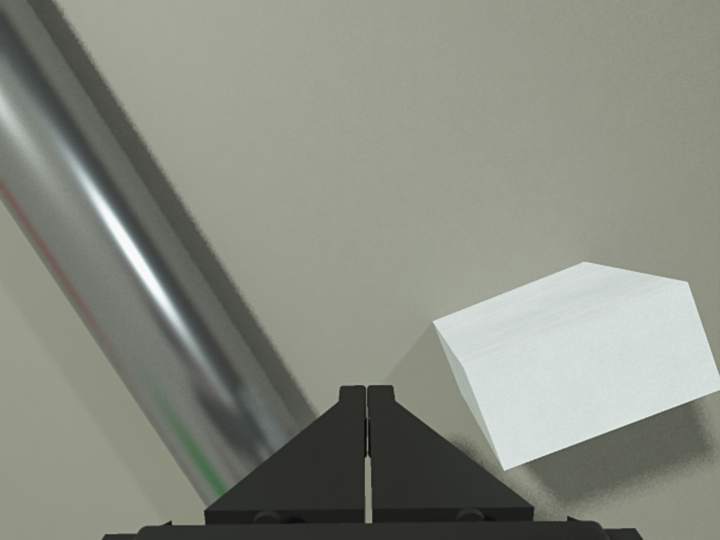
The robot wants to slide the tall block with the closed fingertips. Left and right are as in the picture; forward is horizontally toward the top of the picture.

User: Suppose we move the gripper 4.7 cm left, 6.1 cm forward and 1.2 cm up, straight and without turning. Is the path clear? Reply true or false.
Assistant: true
